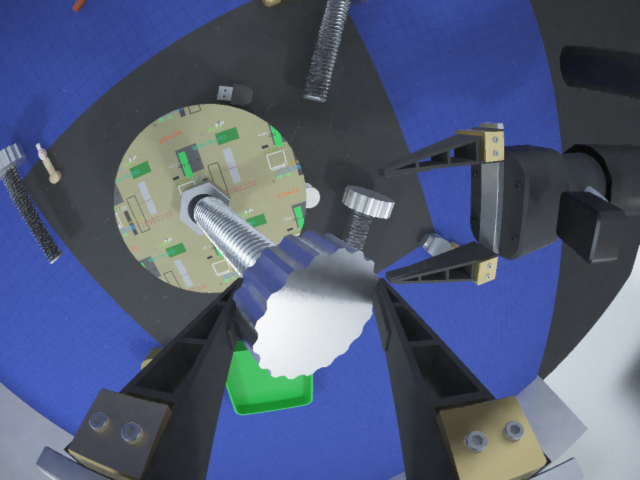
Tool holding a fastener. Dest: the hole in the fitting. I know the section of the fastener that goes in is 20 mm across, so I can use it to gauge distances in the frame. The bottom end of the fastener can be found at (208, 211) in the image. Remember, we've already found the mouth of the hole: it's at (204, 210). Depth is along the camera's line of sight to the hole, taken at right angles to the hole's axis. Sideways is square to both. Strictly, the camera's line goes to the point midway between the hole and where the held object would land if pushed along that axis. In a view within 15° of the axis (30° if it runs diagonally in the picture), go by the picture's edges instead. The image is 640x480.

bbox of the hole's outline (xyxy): [187, 193, 220, 225]
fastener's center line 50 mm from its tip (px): (238, 241)
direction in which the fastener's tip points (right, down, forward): [-0.60, -0.36, 0.71]
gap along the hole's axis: 0.0038 m
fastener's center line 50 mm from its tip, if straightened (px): (200, 247)
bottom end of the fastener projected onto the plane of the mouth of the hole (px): (208, 209)

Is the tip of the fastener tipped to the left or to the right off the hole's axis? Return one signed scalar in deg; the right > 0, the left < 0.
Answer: -20

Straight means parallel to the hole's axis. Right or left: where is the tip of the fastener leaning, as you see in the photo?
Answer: left
